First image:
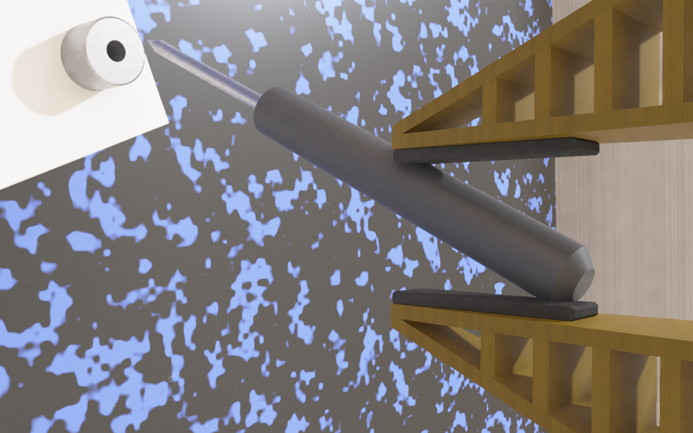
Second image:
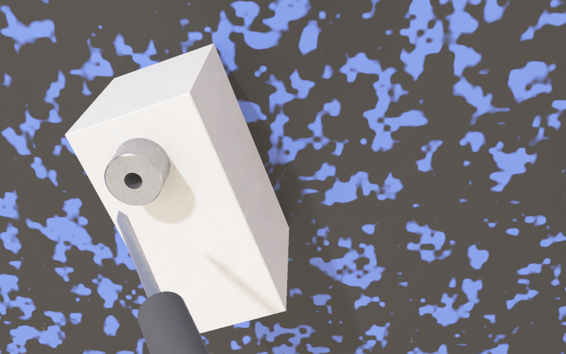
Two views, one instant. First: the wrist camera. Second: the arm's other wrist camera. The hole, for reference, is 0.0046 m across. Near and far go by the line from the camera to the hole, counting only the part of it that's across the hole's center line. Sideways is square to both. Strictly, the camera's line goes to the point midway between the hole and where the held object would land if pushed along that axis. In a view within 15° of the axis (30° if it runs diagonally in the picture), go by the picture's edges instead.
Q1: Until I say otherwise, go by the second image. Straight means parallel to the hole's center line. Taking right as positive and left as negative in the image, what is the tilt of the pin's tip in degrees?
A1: -22°
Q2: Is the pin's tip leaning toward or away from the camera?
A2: It's leaning away from the camera.
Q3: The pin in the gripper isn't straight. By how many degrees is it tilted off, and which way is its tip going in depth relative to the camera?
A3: 14°, tip away from the camera
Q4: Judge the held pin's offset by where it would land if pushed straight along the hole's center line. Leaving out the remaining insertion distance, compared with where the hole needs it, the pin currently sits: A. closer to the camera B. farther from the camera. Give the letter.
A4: B
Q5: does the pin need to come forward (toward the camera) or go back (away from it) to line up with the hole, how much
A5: forward, 0.8 mm
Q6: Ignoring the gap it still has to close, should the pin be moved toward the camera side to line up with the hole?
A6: Yes
